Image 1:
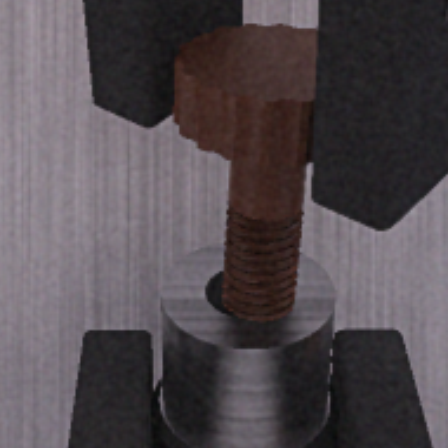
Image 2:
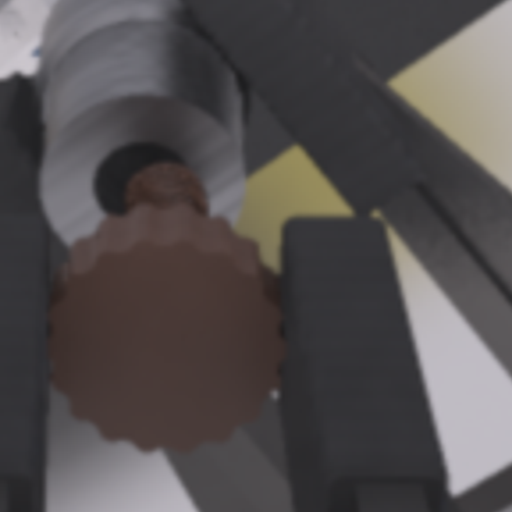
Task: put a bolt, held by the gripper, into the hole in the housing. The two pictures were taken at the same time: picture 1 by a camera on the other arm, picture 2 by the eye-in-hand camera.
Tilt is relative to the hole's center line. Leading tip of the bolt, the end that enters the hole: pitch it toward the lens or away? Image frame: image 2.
Toward the lens
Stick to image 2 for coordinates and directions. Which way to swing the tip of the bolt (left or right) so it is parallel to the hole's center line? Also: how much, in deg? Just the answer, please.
Left, 1°
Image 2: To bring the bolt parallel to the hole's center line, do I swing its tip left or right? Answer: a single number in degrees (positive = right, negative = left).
-1
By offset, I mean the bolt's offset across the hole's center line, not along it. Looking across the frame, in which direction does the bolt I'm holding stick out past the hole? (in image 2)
To the right.
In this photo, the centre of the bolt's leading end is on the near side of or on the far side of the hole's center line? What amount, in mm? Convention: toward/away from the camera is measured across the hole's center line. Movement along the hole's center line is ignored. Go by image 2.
Far side, 1 mm
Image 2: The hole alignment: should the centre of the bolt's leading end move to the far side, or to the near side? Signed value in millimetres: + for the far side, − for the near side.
-1
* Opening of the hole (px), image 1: [248, 291]
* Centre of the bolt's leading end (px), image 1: [258, 301]
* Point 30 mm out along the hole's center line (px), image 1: [255, 41]
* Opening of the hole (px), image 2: [142, 186]
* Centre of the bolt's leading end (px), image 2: [166, 200]
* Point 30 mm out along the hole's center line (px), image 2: [144, 374]
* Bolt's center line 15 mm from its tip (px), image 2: [165, 274]
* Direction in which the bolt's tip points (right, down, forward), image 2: [0.07, -0.33, 0.94]
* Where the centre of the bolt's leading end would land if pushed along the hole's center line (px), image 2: [166, 197]
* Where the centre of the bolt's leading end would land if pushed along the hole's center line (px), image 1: [258, 305]
